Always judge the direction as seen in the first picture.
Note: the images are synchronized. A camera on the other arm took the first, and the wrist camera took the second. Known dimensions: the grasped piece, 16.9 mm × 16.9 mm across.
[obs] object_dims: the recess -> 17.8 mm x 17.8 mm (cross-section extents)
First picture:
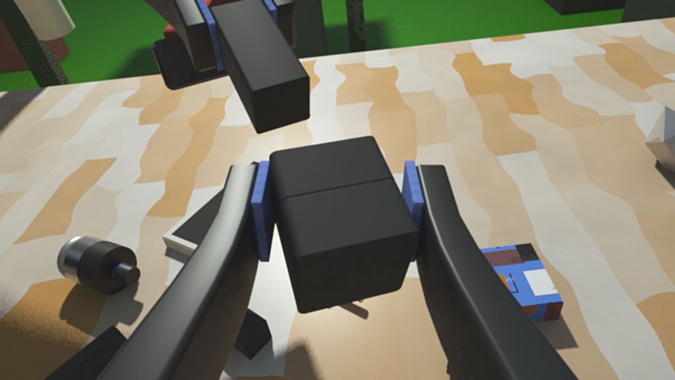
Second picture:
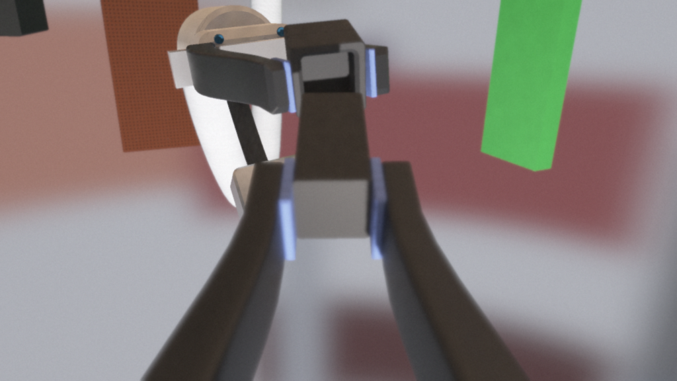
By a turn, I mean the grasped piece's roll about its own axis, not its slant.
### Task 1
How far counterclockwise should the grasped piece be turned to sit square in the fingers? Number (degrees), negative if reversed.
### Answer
0
